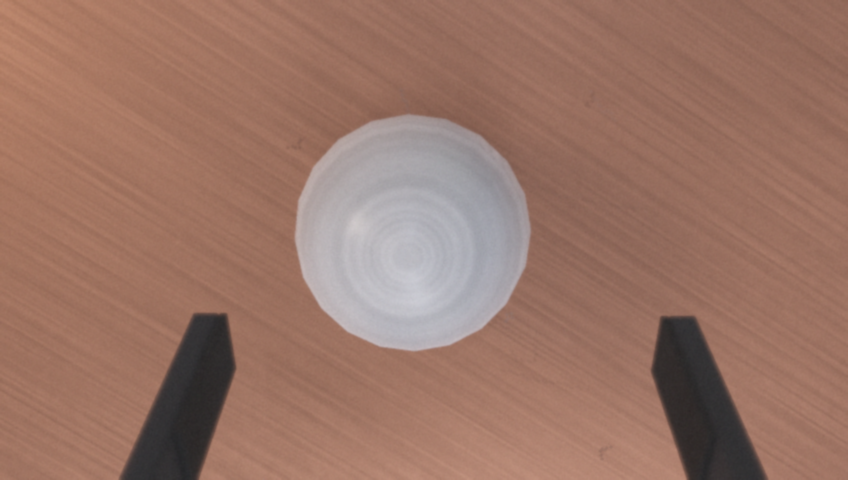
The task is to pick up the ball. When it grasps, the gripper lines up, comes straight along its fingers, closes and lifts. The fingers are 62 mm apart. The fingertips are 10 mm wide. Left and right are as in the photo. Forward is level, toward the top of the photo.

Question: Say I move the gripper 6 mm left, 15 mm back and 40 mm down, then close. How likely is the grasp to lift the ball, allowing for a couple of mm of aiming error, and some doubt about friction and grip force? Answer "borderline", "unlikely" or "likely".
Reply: unlikely

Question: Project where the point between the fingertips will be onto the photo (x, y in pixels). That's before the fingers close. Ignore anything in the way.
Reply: [413, 349]

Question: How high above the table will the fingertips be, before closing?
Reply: 14 mm

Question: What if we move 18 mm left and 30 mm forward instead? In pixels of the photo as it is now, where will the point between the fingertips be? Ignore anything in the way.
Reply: [311, 133]

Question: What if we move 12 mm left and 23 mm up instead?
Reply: [339, 404]
